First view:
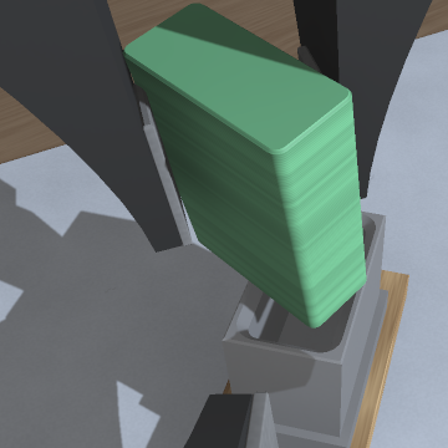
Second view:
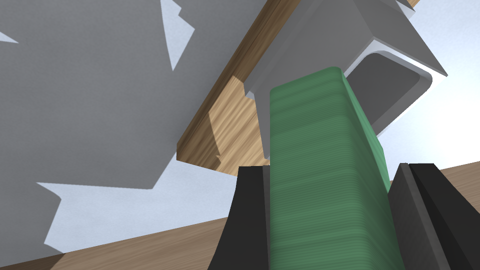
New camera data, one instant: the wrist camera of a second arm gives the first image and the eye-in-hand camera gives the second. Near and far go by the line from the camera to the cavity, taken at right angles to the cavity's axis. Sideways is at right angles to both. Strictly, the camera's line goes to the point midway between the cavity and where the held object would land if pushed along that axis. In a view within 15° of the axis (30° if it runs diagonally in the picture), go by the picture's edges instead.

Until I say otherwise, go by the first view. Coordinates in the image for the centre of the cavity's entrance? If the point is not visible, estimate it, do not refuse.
[310, 271]
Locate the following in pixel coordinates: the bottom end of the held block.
[280, 258]
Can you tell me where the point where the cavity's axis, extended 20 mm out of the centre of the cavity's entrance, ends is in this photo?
[308, 194]
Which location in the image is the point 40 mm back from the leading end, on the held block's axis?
[240, 100]
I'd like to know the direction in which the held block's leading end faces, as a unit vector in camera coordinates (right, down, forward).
[0.05, 0.51, 0.86]
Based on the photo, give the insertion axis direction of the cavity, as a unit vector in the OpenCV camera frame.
[-0.04, 0.62, 0.78]
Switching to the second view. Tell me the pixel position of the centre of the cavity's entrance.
[349, 121]
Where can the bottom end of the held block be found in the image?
[330, 122]
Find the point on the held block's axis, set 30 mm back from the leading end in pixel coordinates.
[346, 247]
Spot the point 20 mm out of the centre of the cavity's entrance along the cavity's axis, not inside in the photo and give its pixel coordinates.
[375, 188]
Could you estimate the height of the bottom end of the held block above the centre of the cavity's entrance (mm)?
3 mm
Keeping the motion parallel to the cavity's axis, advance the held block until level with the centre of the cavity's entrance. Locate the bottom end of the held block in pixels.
[328, 115]
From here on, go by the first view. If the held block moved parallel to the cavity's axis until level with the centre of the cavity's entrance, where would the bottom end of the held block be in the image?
[280, 267]
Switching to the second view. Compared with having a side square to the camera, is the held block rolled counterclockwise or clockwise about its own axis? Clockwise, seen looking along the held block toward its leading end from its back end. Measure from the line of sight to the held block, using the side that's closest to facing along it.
Counterclockwise
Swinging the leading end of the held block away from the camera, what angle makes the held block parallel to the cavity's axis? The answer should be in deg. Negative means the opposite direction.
3
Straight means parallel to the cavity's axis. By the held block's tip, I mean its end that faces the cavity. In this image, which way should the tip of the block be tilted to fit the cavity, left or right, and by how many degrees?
Left, 9 degrees
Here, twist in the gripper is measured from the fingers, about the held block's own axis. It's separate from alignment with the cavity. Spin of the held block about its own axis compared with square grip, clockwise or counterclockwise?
Counterclockwise
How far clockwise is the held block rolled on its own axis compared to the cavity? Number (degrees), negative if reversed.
-60
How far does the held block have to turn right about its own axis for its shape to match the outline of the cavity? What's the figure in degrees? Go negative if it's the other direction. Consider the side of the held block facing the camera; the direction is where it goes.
60
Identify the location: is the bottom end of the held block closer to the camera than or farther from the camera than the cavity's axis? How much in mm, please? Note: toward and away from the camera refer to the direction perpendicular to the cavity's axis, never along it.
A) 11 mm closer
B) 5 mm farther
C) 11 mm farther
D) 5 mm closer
D
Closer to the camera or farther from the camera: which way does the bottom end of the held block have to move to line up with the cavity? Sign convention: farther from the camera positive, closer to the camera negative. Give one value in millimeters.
5
